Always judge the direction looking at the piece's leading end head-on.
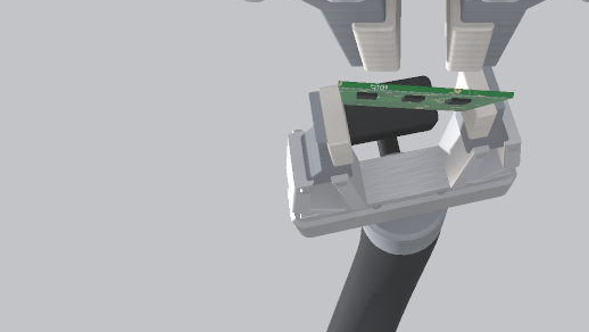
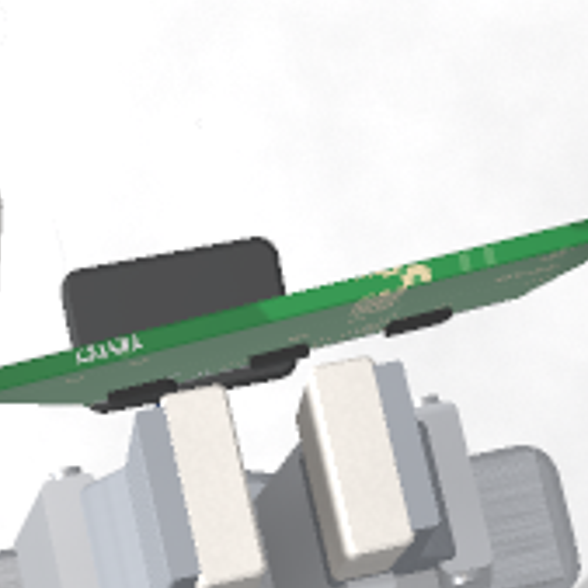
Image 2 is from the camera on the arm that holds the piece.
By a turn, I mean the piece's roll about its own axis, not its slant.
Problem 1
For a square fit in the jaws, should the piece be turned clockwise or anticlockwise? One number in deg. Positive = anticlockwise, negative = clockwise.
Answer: 14
